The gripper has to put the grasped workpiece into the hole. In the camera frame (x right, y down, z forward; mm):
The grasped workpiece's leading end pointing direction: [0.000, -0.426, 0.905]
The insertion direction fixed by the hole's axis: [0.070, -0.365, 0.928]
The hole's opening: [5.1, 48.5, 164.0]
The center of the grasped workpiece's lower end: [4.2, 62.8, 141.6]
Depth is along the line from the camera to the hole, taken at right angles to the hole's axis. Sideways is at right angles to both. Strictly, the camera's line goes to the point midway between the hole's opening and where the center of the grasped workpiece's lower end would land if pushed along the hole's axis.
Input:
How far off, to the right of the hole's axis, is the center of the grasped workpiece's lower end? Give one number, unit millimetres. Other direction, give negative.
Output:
+1.1
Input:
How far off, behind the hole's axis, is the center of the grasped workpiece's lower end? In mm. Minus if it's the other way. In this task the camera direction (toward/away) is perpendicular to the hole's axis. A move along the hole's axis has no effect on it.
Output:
+5.1
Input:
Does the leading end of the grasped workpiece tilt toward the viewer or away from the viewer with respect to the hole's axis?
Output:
toward
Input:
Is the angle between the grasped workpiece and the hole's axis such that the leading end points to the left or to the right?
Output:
left
